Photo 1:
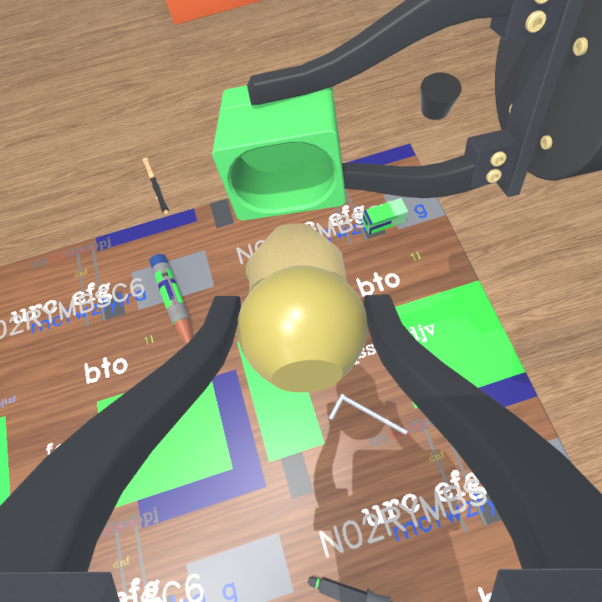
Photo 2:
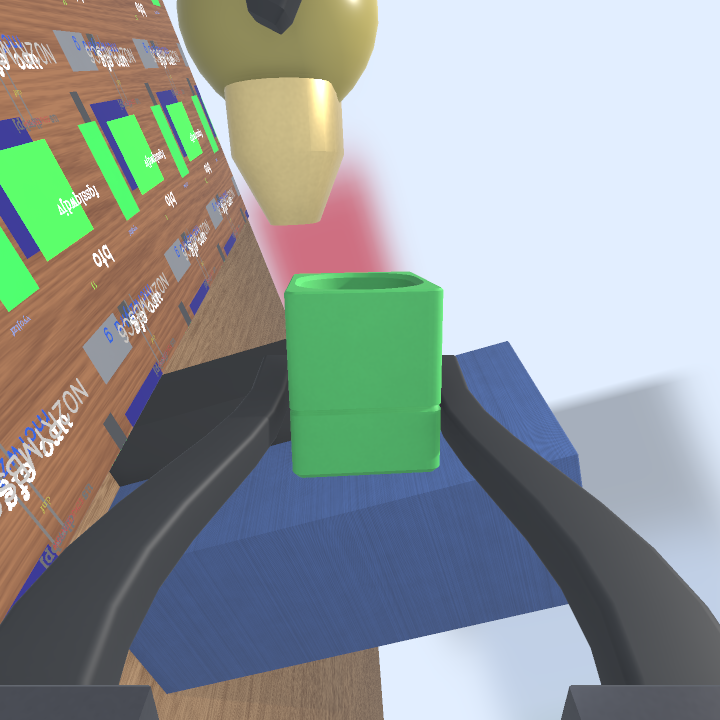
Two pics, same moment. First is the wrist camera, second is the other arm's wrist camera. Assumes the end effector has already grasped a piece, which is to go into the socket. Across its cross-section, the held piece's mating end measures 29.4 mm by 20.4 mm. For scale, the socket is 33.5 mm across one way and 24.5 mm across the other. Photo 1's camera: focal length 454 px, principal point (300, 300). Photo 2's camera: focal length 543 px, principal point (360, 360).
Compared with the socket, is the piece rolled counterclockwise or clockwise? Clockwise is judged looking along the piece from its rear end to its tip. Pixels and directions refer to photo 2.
Clockwise

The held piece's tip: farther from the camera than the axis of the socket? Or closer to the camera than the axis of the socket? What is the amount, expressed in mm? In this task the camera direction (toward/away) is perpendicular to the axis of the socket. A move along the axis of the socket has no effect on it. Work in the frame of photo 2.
1 mm closer

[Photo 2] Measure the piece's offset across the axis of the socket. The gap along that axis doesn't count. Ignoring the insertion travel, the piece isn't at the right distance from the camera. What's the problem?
It's too close to the camera.

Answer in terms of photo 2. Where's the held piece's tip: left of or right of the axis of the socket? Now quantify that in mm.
13 mm left

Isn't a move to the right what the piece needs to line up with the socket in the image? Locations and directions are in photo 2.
Yes

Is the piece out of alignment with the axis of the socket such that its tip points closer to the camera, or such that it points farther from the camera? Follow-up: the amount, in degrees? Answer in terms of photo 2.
3.8 degrees farther

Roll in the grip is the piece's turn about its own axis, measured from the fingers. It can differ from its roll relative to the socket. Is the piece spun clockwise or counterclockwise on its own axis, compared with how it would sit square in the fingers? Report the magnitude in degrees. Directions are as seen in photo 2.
1.8 degrees counterclockwise
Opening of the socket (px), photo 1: (282, 180)
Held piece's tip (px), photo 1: (293, 234)
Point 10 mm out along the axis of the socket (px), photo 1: (282, 200)
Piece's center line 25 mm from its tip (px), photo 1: (299, 295)
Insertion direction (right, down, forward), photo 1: [-0.01, -0.80, 0.60]
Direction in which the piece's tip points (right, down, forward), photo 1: [-0.08, -0.81, 0.58]
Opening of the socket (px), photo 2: (357, 280)
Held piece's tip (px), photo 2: (295, 222)
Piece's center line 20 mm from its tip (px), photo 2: (287, 116)
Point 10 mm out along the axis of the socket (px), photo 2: (357, 232)
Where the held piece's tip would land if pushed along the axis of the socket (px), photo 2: (298, 281)
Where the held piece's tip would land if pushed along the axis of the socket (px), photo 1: (293, 209)

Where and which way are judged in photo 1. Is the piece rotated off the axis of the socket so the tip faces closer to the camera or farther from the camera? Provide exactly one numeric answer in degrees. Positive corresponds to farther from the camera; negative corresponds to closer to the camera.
-1.1

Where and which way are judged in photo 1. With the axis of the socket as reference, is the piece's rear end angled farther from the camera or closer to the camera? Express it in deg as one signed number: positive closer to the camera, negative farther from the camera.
-1.1

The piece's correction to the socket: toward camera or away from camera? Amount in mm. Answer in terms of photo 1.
Toward camera, 12 mm.

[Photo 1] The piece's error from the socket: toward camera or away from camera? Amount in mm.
Away from camera, 12 mm.
